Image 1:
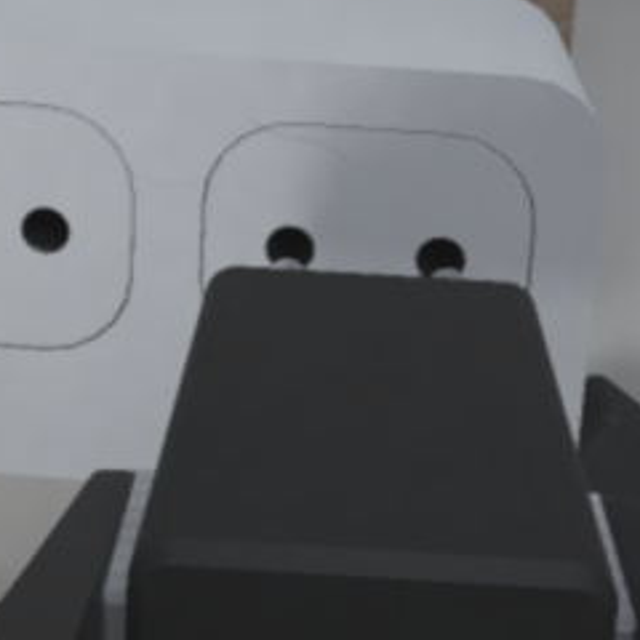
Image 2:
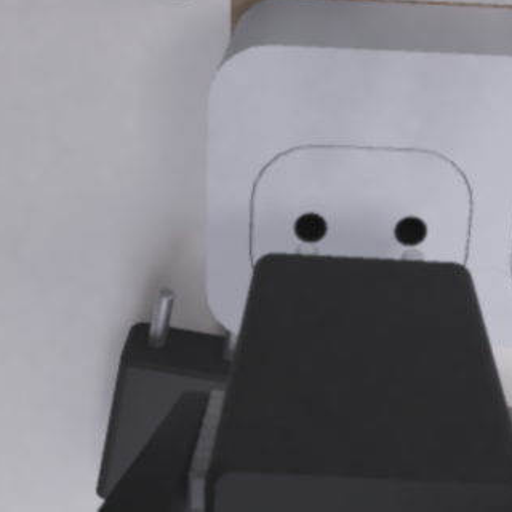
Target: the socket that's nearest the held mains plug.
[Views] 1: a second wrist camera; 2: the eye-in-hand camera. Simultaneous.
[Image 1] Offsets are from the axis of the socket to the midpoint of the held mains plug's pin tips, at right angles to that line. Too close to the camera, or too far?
Too close.

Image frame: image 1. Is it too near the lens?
Yes

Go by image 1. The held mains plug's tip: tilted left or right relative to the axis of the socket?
left

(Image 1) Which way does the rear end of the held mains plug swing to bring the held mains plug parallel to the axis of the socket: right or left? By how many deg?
left, 2 deg

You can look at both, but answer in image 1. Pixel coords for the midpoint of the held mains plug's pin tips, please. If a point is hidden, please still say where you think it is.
x=367, y=279

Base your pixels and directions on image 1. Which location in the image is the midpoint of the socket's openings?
x=365, y=254

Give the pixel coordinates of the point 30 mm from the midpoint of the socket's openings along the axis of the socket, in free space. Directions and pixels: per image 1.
x=353, y=376

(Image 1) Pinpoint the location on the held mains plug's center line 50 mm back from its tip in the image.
x=367, y=550

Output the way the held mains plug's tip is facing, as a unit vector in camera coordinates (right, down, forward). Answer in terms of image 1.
[0.02, -0.22, 0.98]

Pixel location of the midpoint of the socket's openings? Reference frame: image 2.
x=360, y=229

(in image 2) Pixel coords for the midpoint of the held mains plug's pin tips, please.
x=359, y=255

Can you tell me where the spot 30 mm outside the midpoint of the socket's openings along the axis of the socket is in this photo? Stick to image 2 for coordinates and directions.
x=370, y=316

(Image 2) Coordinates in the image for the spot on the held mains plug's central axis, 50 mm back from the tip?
x=363, y=450

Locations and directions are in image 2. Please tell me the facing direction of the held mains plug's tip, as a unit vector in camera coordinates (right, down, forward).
[0.00, -0.28, 0.96]

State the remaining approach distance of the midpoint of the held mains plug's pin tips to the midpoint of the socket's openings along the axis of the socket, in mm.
8.6 mm

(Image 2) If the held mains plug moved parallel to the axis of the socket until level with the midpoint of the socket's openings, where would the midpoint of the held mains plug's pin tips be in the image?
x=357, y=233

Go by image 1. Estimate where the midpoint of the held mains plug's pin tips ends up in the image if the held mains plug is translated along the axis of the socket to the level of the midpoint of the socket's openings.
x=369, y=249
